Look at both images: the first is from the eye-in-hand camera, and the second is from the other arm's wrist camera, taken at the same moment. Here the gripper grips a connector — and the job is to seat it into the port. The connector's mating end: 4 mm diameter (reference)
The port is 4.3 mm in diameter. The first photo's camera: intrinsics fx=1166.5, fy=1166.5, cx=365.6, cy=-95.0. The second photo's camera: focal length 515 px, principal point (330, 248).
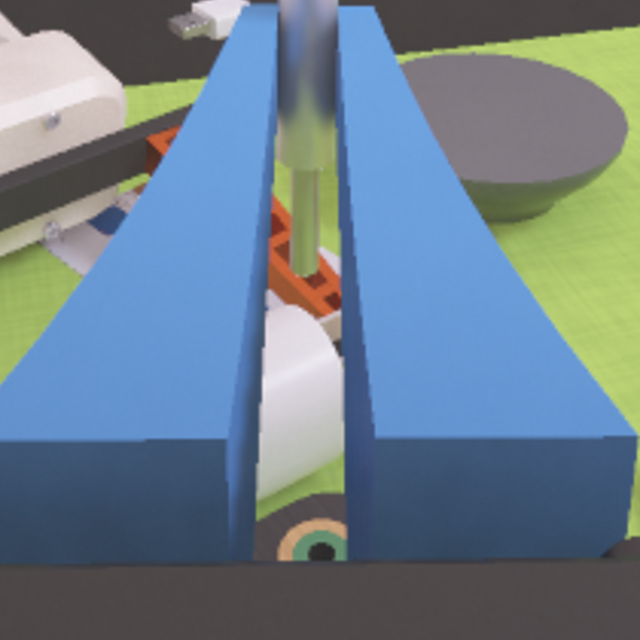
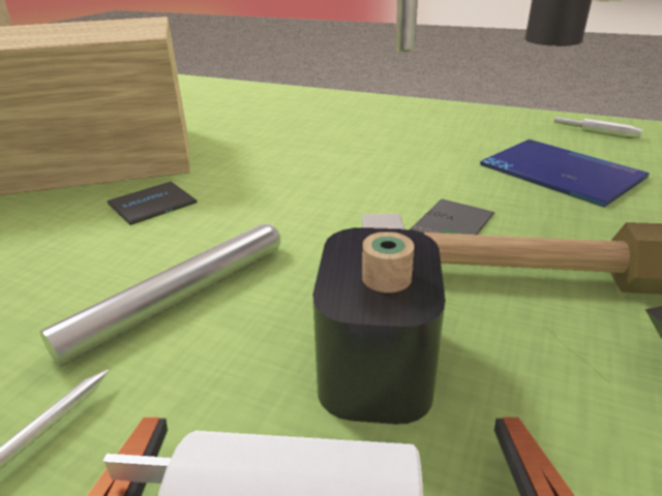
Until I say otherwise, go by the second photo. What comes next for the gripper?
Move the connector 1.5 mm left and 3.6 mm away from the camera. Then guide it straight in.
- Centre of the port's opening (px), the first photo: (321, 554)
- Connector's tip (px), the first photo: (304, 270)
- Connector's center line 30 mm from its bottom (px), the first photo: (307, 74)
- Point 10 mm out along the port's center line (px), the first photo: (322, 500)
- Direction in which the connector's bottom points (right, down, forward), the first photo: [-0.03, 0.95, 0.31]
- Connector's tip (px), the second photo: (404, 50)
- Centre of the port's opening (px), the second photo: (388, 245)
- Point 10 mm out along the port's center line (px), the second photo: (389, 210)
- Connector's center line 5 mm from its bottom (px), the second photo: (406, 23)
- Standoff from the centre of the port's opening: 47.9 mm
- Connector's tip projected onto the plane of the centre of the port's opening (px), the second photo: (393, 252)
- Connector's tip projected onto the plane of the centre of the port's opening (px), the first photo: (300, 542)
